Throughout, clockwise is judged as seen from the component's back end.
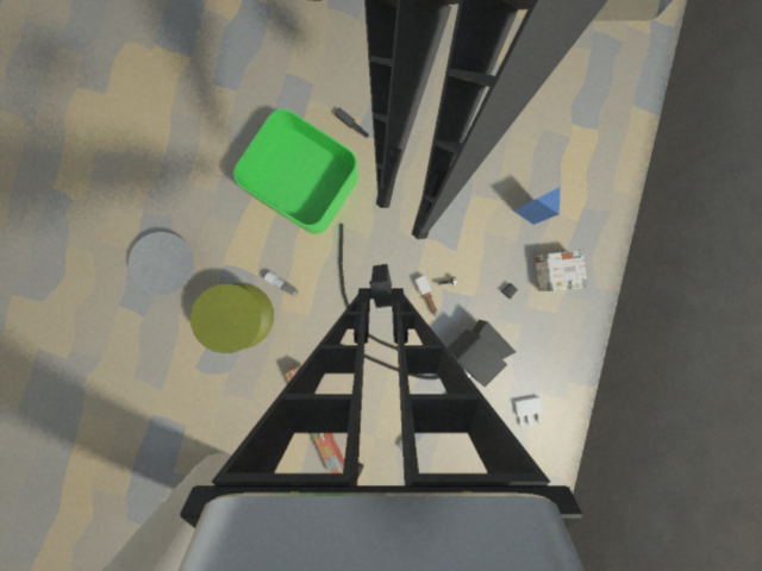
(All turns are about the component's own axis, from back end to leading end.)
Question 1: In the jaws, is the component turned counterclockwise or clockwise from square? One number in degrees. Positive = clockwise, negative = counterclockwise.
-10.9
